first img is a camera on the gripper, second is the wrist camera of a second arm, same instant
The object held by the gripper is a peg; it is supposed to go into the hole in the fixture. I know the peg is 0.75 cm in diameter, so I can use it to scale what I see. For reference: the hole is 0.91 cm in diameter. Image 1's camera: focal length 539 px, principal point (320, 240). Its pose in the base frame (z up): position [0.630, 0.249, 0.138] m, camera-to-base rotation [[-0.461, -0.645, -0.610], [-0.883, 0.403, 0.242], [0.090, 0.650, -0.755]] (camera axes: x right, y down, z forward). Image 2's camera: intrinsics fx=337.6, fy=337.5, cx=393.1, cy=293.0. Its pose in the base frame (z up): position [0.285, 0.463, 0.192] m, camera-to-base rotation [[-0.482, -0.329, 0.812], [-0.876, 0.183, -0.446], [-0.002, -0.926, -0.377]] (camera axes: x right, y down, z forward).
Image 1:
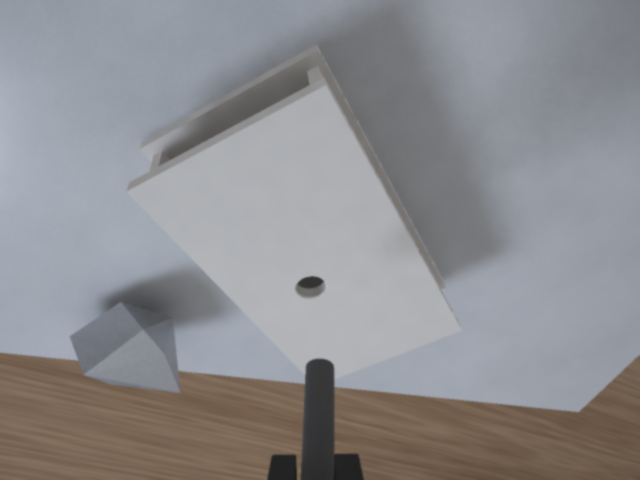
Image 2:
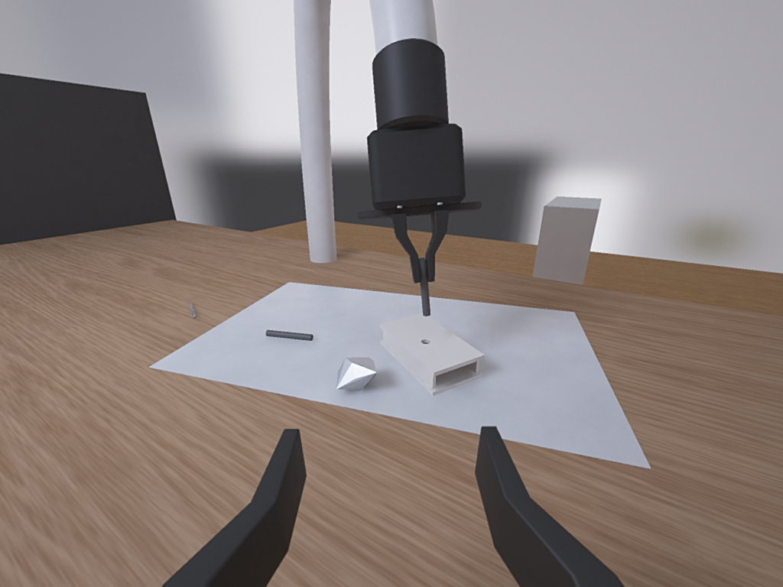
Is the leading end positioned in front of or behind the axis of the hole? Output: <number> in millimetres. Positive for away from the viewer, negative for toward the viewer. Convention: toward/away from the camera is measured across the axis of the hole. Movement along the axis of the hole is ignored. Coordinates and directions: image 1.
0

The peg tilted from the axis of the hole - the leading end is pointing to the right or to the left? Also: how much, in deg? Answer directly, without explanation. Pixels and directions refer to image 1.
right, 6°

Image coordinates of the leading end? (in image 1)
(319, 367)

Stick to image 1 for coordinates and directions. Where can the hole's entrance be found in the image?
(311, 287)

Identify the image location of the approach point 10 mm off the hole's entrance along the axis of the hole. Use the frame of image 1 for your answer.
(313, 312)

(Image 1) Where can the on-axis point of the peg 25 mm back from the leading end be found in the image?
(317, 459)

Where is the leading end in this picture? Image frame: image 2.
(426, 314)

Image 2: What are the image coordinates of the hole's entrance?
(425, 341)

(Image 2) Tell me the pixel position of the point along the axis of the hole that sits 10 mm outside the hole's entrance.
(426, 332)

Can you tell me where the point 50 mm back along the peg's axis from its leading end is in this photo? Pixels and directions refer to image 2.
(422, 264)

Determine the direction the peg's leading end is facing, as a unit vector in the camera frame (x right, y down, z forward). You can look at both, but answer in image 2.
[0.11, 0.92, 0.38]

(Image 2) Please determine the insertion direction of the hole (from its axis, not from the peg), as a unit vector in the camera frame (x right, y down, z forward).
[0.00, 0.93, 0.38]

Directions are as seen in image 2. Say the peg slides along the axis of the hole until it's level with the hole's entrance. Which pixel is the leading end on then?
(425, 341)

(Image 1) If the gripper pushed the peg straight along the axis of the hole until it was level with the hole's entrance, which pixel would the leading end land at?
(311, 287)

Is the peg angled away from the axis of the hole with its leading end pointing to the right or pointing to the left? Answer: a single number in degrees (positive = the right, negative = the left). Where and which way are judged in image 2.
6

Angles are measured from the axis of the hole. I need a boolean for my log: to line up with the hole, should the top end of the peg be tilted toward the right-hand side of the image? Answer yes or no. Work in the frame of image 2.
yes
